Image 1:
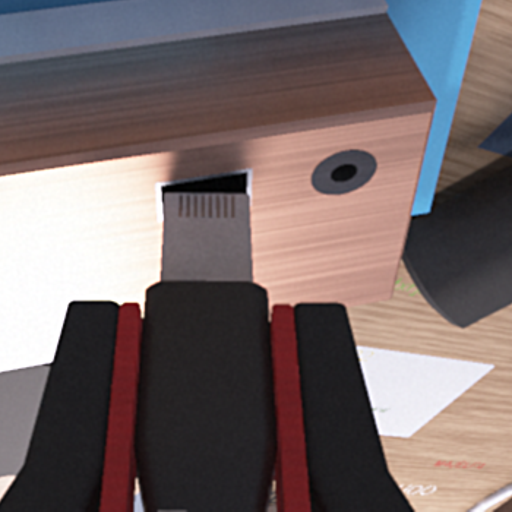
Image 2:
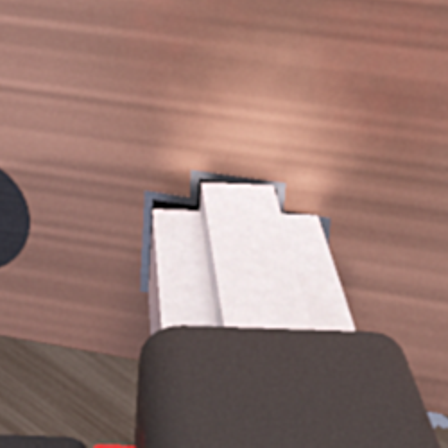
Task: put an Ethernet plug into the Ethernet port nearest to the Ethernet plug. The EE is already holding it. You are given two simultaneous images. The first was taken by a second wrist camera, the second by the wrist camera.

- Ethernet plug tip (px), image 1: (206,207)
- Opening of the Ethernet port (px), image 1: (204,194)
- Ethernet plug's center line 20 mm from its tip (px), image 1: (206,350)
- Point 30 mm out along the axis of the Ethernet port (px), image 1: (256,419)
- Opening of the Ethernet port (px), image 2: (232,255)
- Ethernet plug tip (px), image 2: (231,252)
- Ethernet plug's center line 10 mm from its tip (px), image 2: (252,361)
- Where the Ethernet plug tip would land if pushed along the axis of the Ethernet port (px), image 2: (233,240)
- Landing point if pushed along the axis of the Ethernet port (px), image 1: (205,200)
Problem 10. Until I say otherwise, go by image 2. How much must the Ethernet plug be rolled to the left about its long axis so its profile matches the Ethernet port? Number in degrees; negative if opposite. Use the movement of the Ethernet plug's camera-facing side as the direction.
1
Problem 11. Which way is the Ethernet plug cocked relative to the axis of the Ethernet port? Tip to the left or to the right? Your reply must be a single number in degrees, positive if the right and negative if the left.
-11
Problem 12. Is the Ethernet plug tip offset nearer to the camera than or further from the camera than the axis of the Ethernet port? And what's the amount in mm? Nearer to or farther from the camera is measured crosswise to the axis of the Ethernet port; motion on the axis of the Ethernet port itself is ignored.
1.1 mm nearer
